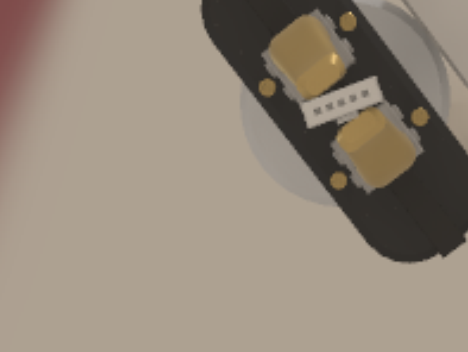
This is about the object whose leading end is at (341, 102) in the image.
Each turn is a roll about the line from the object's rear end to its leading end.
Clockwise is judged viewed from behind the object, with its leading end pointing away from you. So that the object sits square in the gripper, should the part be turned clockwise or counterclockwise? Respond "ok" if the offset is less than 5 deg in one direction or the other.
clockwise
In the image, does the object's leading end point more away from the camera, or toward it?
toward
